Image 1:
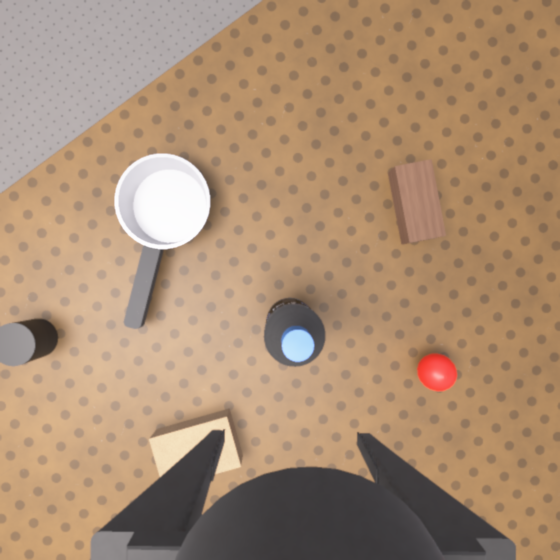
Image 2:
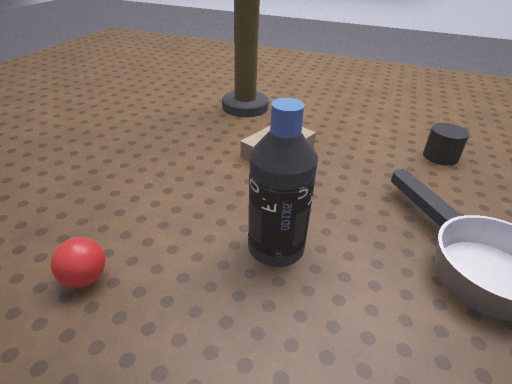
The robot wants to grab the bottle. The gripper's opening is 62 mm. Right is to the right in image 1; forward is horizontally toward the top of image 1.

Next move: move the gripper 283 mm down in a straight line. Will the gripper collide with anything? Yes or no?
Yes
